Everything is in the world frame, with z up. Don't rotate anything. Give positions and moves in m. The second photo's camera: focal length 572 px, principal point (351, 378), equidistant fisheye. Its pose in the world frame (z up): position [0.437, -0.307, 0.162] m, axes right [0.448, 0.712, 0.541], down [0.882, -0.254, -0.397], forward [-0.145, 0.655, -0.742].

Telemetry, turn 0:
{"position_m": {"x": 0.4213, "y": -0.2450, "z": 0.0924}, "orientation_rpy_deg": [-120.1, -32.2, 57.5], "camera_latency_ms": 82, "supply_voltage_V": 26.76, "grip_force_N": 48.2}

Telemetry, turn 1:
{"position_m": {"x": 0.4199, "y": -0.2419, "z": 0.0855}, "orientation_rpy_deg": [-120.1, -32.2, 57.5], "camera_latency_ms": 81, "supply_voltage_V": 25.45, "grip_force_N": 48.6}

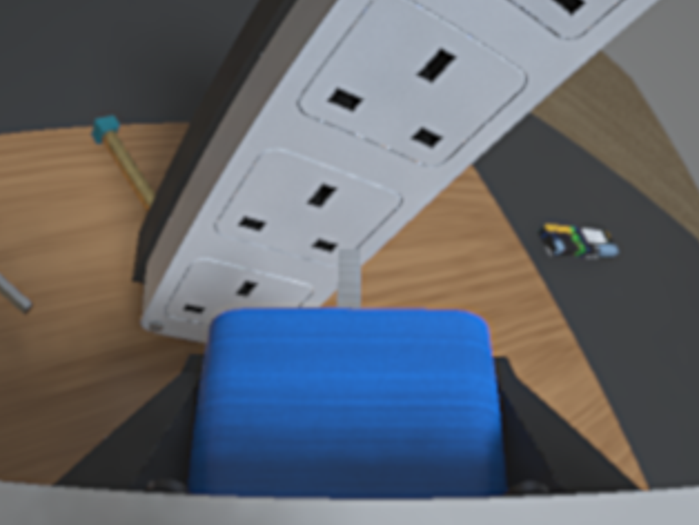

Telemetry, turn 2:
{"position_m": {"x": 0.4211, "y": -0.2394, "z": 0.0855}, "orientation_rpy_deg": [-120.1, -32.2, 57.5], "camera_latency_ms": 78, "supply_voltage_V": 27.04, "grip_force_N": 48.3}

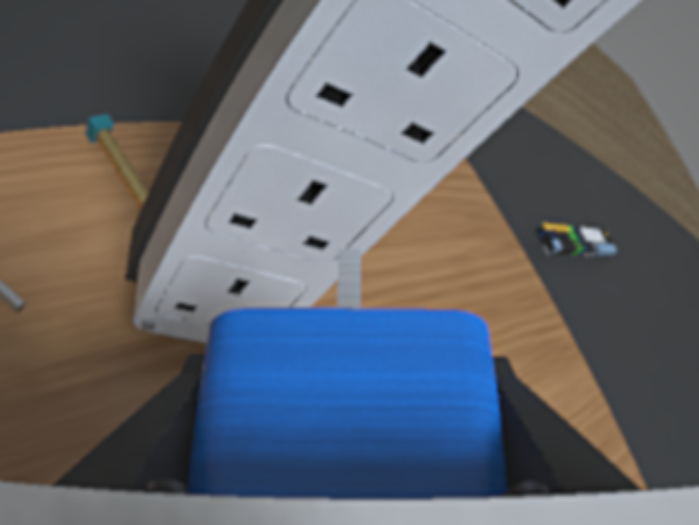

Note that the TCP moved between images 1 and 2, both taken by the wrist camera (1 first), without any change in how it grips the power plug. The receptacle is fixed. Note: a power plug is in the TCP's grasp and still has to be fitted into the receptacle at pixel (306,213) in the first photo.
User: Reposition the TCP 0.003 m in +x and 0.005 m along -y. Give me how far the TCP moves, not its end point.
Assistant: {"x": 0.0030, "y": -0.0050, "z": 0.0000}
